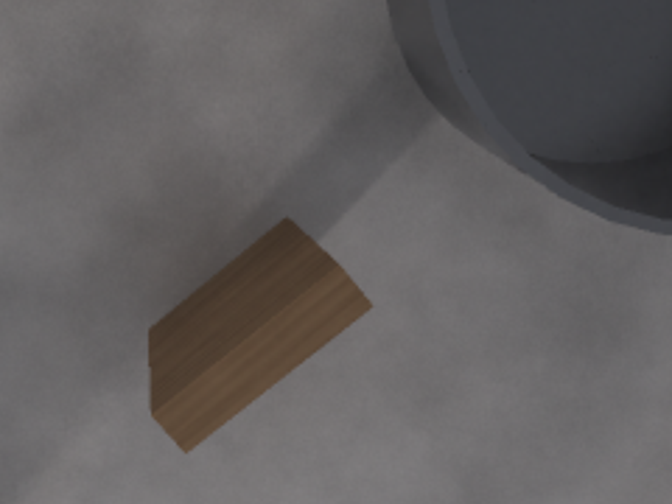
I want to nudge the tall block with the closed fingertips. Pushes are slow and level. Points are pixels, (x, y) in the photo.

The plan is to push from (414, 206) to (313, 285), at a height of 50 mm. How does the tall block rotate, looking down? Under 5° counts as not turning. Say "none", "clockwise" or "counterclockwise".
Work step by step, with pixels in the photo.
In the photo, it goes mostly left.
The center of mass is at (242, 319). Projected to the push's height, it's at (249, 335).
The push's line passes through the center of mass.
Pushing left, through the center of mass, slides it with almost no turn.
Answer: none
